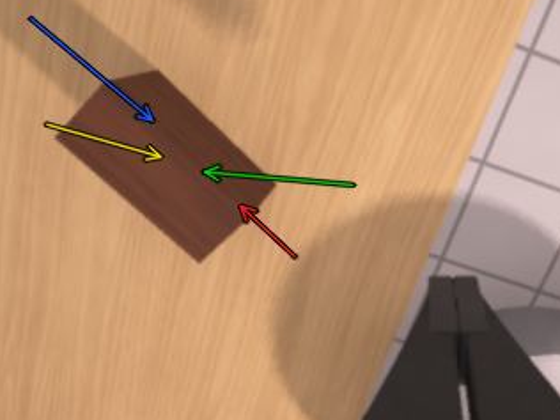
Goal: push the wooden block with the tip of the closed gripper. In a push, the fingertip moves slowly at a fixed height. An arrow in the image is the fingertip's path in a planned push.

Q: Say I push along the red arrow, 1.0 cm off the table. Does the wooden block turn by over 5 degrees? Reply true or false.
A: false
